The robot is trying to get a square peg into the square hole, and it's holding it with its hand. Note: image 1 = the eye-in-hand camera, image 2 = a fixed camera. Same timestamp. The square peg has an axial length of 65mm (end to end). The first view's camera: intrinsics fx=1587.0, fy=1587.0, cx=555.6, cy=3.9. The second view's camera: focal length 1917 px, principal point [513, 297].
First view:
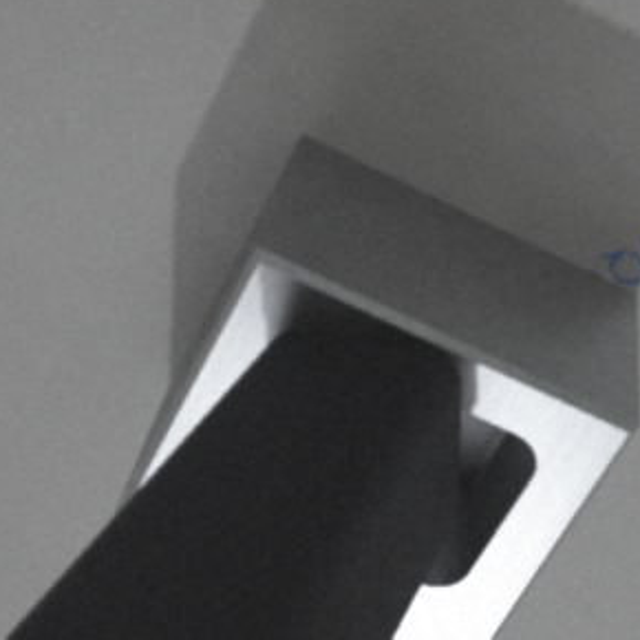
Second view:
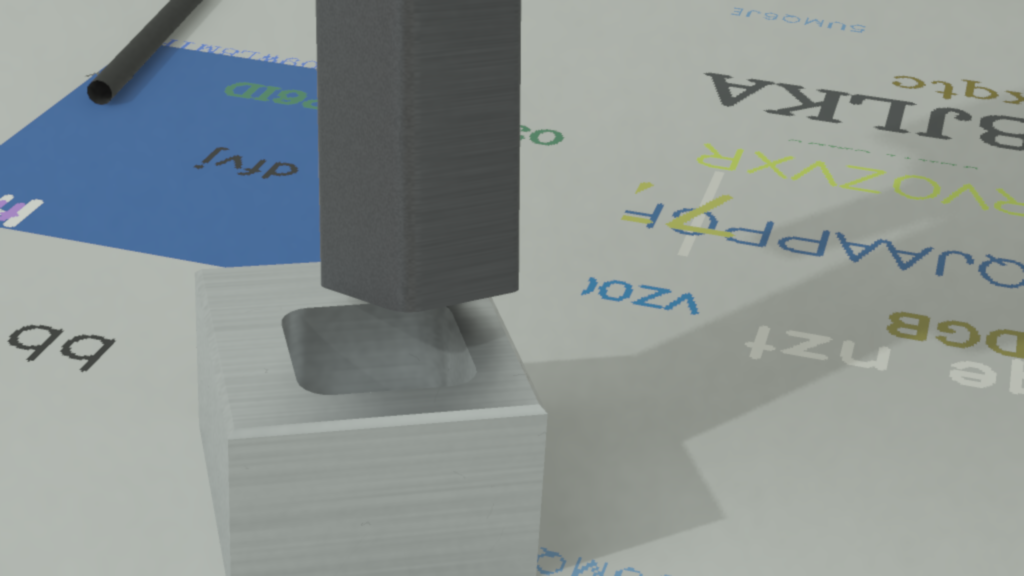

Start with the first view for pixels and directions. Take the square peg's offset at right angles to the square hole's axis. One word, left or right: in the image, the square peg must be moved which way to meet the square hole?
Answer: right
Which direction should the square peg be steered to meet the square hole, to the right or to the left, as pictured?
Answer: It should be steered to the right.
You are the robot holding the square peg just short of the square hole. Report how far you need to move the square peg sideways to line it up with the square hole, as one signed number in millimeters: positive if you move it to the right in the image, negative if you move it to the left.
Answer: +4.5 mm
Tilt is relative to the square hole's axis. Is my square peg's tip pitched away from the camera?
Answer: Yes.
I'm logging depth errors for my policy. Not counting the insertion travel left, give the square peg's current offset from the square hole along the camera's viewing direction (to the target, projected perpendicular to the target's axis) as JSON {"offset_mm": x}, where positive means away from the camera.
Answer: {"offset_mm": -7.6}
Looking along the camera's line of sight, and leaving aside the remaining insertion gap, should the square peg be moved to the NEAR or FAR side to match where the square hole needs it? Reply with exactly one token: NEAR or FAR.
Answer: FAR
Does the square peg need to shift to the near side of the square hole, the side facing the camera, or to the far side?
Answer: far
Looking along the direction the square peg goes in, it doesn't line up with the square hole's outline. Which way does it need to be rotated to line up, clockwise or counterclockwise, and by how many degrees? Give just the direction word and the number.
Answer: clockwise 26
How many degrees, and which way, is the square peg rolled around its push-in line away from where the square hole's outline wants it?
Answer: 26° counterclockwise.
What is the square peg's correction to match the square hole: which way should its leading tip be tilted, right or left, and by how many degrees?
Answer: Left, 13 degrees
